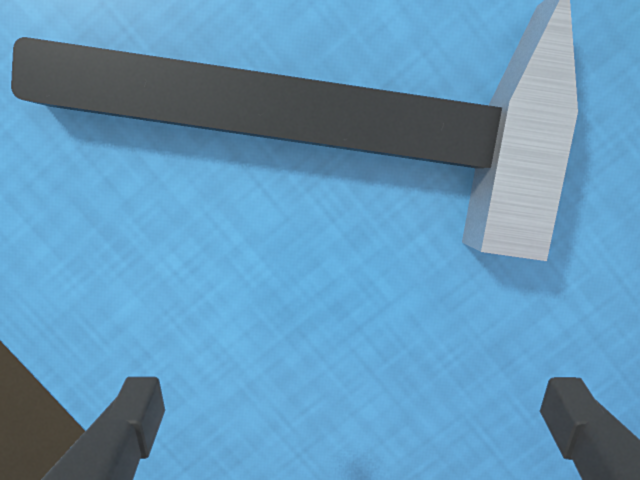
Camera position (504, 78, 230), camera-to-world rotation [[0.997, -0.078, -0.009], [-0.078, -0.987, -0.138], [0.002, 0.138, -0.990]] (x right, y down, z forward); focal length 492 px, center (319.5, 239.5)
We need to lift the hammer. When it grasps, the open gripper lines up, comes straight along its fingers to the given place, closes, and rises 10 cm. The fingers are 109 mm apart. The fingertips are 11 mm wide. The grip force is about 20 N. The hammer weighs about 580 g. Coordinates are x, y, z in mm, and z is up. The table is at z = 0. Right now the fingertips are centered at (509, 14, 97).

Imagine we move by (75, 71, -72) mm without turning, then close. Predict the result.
It's held firmly, and lifts cleanly.
